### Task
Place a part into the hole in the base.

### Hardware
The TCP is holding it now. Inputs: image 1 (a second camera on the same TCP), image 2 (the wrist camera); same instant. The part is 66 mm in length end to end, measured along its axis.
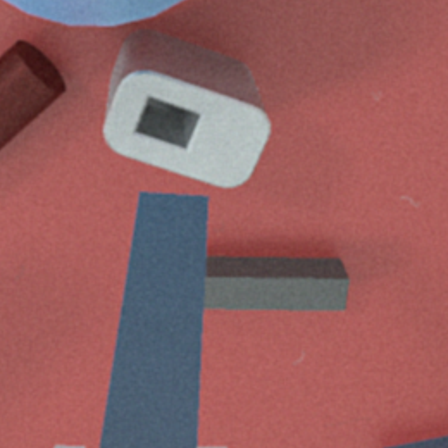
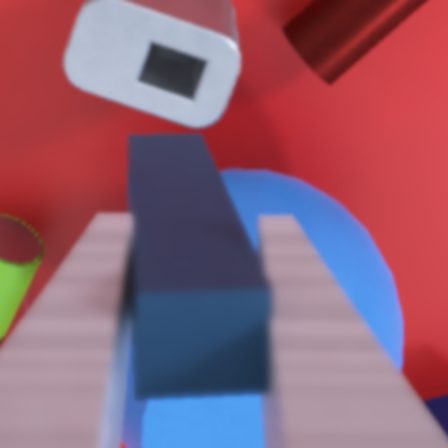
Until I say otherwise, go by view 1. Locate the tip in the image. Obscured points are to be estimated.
(173, 212)
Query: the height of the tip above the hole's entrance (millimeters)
38.0
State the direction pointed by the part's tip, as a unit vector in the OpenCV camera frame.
[0.09, -0.59, 0.80]
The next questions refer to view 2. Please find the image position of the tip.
(164, 160)
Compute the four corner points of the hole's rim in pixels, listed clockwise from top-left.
(151, 43), (207, 62), (192, 101), (137, 82)
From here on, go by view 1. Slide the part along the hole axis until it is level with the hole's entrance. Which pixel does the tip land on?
(168, 124)
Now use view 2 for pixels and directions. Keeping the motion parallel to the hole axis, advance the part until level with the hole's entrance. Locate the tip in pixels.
(172, 73)
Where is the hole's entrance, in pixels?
(172, 72)
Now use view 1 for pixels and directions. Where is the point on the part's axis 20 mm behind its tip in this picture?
(164, 304)
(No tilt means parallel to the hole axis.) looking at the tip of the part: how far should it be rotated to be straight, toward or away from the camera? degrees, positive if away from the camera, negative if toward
+12.9°
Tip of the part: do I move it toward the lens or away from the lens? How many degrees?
Away from the lens, 12.9°
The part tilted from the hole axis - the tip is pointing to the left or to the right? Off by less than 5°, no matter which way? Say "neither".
right
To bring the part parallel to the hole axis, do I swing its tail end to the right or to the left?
right
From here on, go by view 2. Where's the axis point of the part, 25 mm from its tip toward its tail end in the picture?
(174, 205)
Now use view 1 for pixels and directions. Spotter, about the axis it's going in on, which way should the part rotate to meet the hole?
Clockwise
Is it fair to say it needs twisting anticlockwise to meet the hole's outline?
No
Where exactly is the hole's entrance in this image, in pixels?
(168, 124)
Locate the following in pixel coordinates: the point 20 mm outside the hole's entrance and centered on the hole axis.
(170, 165)
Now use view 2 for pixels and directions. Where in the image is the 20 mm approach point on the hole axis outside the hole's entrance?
(168, 113)
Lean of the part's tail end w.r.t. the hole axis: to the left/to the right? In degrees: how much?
4.1° right
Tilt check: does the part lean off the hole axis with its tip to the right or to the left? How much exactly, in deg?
4.1° left
